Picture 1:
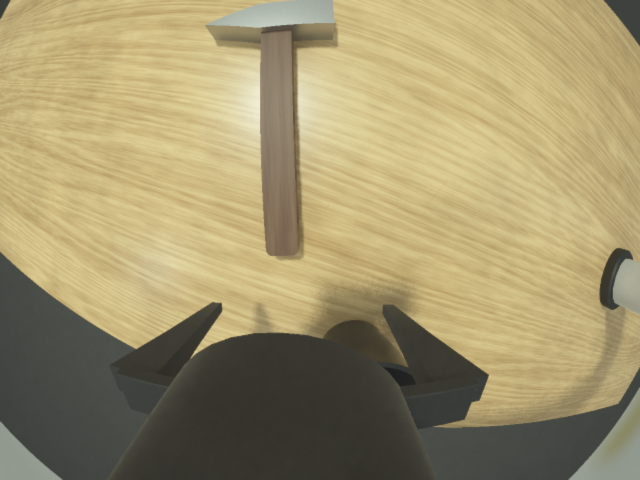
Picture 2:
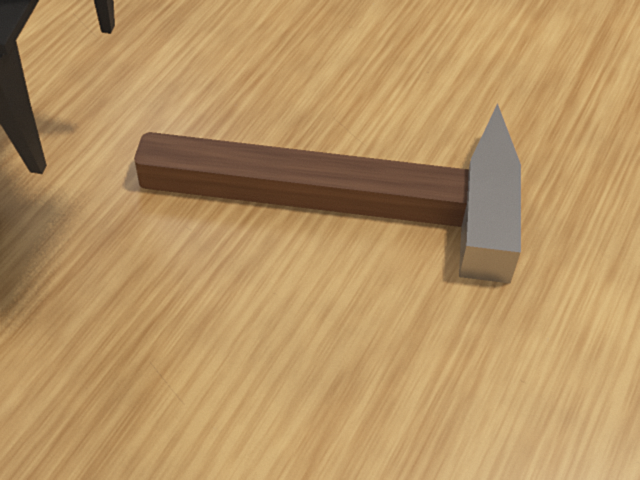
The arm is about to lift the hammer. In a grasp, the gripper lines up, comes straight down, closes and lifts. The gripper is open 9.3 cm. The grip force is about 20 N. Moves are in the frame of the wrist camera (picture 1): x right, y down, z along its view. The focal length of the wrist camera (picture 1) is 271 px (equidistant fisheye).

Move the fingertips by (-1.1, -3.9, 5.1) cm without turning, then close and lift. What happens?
It swings in the fingers, since they grip too far from its center of mass.

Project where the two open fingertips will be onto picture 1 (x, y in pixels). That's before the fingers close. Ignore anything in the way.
(230, 239) and (353, 240)
